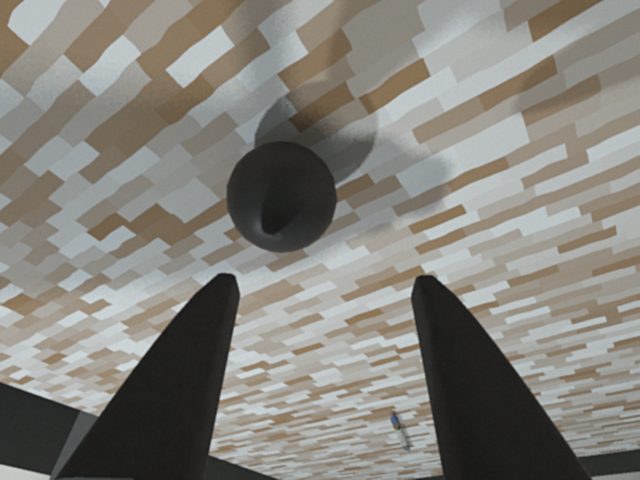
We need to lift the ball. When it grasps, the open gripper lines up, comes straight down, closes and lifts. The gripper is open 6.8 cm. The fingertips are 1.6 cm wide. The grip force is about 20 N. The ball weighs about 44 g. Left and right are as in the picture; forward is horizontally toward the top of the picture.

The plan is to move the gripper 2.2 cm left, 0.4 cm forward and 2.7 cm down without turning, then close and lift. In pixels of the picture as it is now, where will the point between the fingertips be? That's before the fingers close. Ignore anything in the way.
(276, 229)

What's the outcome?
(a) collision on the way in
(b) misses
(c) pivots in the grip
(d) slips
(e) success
d
